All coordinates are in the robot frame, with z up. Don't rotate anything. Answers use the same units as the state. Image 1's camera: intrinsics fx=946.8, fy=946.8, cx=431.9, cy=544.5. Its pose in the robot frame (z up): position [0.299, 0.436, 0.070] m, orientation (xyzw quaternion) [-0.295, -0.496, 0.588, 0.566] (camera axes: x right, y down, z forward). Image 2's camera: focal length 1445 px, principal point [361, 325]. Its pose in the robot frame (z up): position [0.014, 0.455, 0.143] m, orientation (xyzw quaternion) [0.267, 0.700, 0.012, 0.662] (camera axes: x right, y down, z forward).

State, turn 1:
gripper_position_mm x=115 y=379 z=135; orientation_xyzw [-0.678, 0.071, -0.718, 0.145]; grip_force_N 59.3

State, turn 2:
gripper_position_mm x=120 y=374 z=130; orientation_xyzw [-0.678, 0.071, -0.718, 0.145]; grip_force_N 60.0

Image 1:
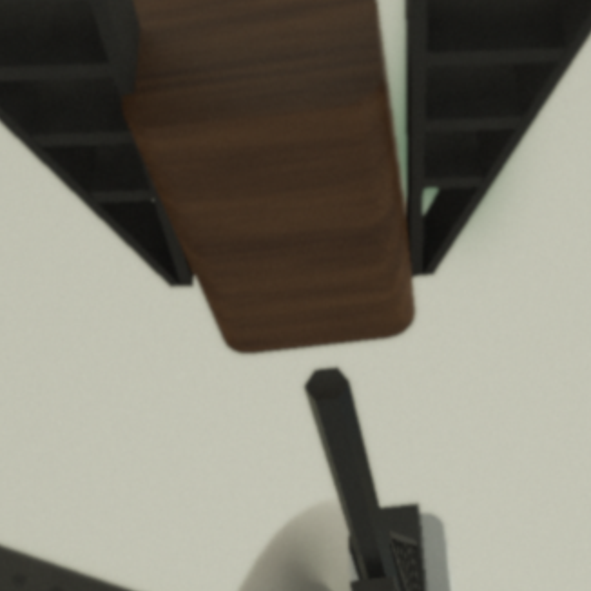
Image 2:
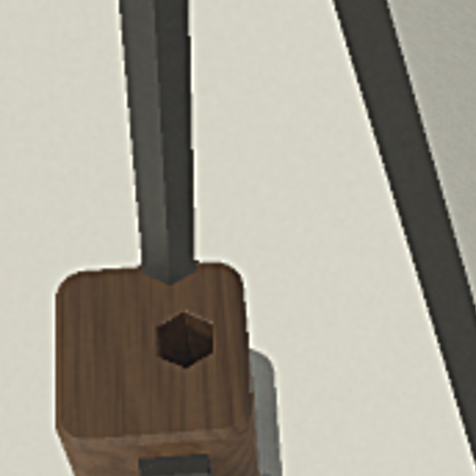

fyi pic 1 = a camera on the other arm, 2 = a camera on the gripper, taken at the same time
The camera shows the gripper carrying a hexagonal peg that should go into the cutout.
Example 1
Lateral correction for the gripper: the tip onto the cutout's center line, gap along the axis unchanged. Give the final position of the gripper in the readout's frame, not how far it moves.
x=120 y=375 z=130
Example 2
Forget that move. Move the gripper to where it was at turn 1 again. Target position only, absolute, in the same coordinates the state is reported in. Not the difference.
x=115 y=379 z=135
